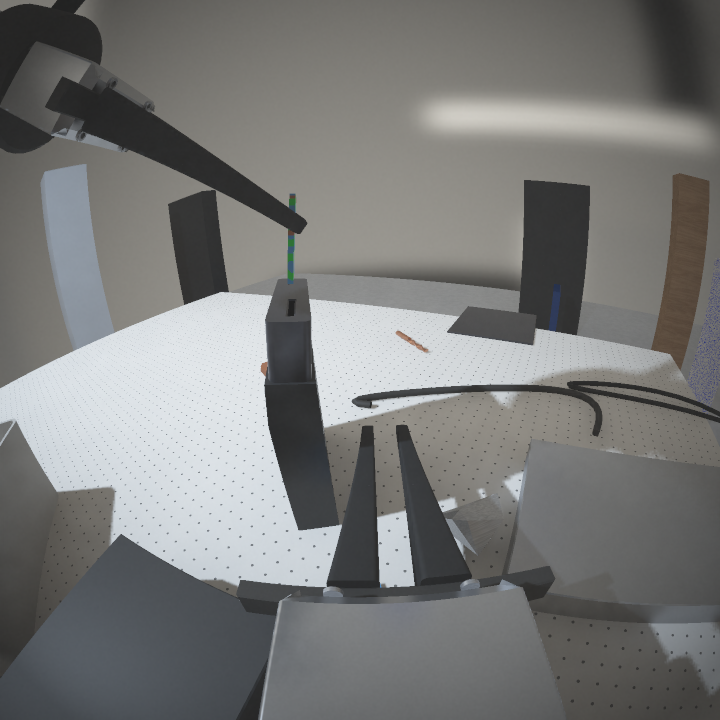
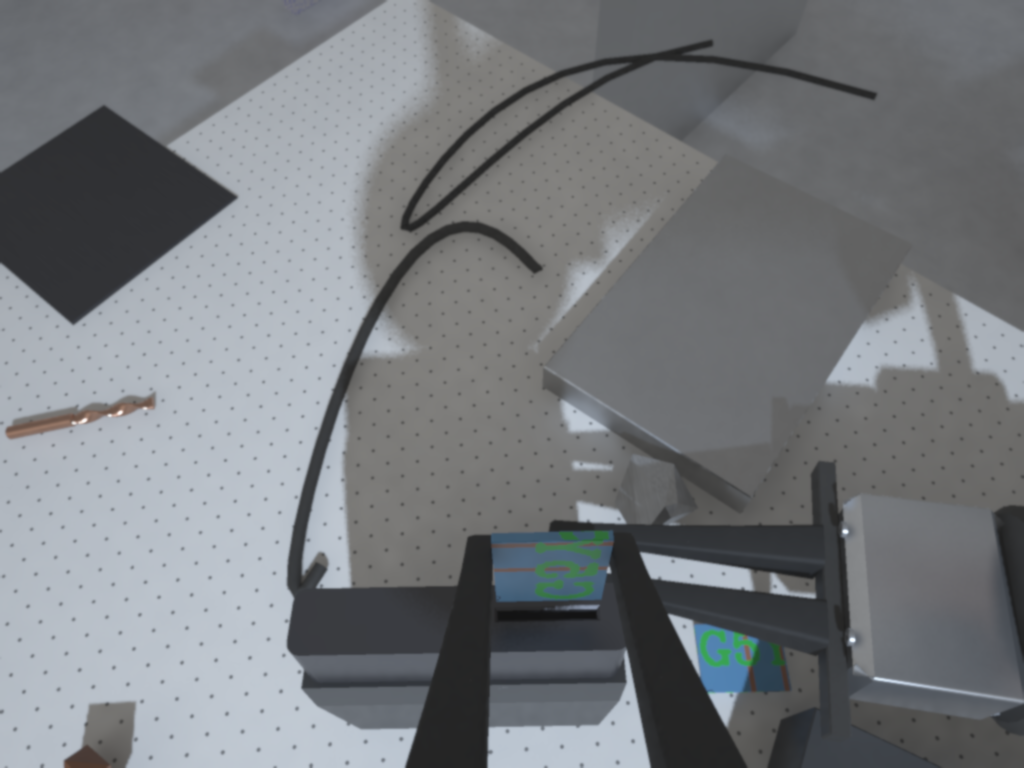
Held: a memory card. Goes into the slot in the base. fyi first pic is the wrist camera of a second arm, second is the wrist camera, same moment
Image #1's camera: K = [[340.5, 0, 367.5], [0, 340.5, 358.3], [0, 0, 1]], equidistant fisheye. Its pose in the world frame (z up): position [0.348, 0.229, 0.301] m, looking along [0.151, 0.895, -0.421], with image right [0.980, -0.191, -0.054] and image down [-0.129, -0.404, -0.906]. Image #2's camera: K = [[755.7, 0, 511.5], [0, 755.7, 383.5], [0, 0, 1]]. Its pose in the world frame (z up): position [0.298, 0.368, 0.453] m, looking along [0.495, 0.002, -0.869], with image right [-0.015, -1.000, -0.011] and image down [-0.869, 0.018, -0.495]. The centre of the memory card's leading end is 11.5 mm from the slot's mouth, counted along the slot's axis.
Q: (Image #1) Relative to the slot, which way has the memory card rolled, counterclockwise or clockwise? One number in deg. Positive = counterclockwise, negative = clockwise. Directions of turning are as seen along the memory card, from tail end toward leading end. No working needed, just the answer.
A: 0
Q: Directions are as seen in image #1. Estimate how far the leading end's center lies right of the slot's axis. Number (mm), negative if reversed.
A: 0
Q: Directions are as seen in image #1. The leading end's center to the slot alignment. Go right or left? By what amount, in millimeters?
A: 0 mm
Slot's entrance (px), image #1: [291, 306]
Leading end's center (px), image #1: [291, 278]
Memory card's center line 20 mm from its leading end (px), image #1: [292, 226]
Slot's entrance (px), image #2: [547, 613]
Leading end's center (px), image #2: [548, 596]
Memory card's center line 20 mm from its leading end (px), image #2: [550, 561]
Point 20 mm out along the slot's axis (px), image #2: [549, 582]
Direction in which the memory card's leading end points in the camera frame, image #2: [0.02, 0.60, 0.80]
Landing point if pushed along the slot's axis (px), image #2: [547, 613]
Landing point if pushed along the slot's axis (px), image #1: [291, 306]
